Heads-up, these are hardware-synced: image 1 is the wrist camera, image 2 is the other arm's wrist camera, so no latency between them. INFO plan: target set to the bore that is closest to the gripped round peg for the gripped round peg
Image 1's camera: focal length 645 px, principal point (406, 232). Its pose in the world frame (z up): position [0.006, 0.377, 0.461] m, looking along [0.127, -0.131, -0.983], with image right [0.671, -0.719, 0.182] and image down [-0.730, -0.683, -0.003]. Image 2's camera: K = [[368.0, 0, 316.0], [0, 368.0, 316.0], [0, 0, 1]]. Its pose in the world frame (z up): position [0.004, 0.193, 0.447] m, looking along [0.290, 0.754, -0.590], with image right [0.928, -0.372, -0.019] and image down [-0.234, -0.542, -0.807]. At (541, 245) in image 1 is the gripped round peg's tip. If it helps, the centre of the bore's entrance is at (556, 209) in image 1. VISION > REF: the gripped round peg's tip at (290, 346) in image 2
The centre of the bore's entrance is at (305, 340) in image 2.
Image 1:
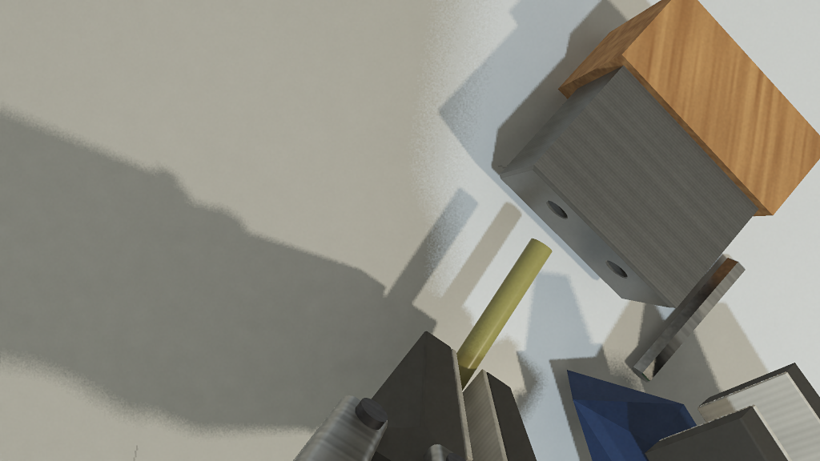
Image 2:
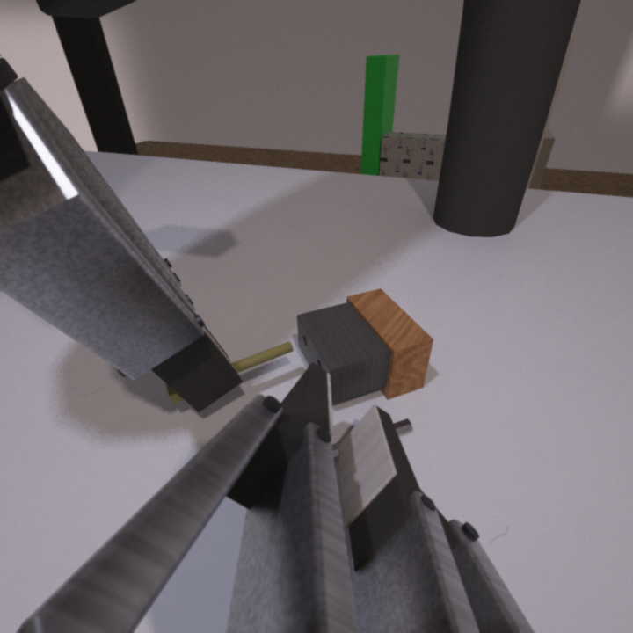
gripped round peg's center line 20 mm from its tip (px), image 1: (494, 318)
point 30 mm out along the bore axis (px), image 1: (471, 306)
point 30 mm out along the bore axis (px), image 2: (249, 355)
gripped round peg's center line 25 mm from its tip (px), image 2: (245, 363)
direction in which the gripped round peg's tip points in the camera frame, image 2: [0.86, -0.31, 0.40]
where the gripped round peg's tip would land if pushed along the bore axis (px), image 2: (306, 342)
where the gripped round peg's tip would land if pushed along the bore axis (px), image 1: (566, 217)
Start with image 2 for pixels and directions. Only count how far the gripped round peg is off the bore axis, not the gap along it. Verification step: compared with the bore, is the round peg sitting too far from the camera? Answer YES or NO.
NO
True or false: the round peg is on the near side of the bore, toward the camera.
True
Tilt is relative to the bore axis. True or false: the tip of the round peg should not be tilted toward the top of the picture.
True
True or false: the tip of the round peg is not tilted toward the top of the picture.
False
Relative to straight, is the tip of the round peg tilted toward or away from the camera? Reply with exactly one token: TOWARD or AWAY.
AWAY
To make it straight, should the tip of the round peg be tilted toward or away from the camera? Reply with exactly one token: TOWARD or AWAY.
TOWARD
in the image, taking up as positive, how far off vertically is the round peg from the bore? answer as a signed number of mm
-0.8 mm
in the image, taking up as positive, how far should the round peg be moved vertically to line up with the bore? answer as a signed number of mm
+0.8 mm
